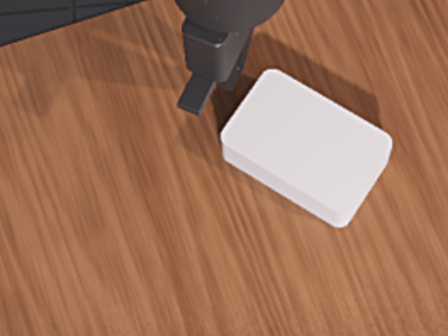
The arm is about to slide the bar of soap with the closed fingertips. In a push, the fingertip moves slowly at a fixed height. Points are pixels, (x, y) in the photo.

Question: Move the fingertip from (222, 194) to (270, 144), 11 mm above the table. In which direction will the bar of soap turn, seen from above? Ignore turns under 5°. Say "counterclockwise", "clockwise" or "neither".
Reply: clockwise
